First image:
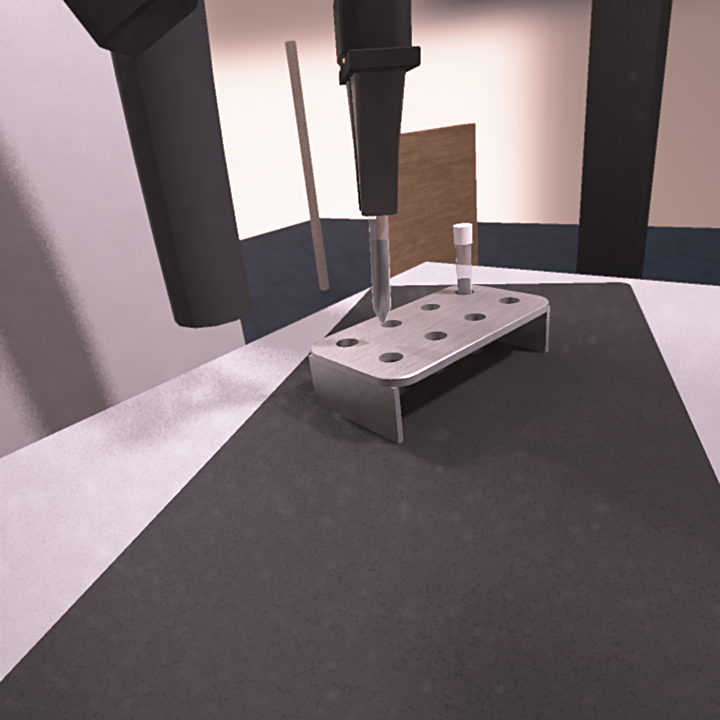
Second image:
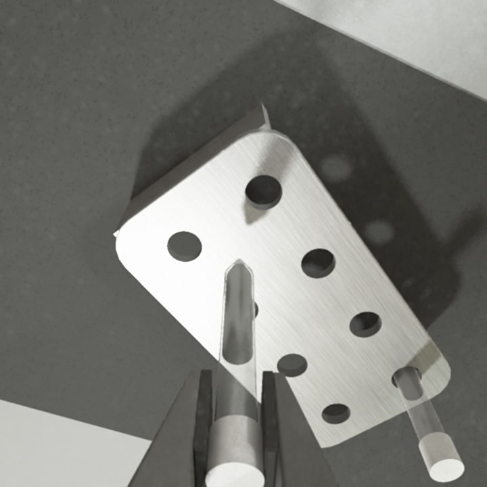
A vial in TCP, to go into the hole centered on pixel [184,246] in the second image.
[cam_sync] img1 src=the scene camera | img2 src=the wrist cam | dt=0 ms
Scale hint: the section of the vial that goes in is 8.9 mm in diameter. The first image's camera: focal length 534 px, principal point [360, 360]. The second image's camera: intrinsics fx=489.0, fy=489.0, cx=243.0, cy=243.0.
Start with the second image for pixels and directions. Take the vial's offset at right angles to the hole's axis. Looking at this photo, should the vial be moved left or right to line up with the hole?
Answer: It should be moved left.
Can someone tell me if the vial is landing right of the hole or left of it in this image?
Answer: It's landing right of it.
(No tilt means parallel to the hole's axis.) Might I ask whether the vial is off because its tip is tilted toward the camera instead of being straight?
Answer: Yes
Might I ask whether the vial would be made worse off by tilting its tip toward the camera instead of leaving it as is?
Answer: Yes
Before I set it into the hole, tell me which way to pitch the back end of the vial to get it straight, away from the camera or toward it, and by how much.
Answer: Toward the camera by 2.9°
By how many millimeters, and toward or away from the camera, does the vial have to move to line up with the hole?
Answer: 2.6 mm away from the camera.
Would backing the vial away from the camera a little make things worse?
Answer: No
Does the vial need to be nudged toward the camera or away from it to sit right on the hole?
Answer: Away from it
